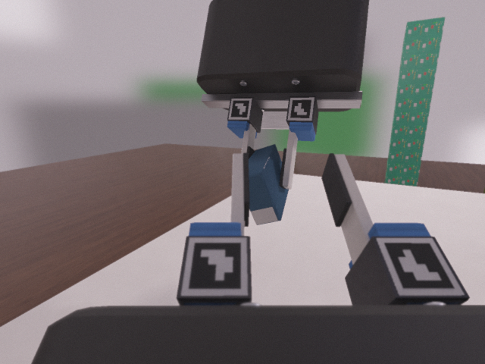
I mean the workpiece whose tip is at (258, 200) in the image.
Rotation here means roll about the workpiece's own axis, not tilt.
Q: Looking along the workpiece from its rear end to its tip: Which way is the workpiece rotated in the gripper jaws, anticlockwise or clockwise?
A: clockwise
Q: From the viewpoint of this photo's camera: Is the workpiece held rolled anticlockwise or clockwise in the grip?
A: anticlockwise
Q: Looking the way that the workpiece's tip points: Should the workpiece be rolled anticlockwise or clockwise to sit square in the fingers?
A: anticlockwise
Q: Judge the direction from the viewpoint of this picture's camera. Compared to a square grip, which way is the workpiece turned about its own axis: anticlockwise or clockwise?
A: anticlockwise
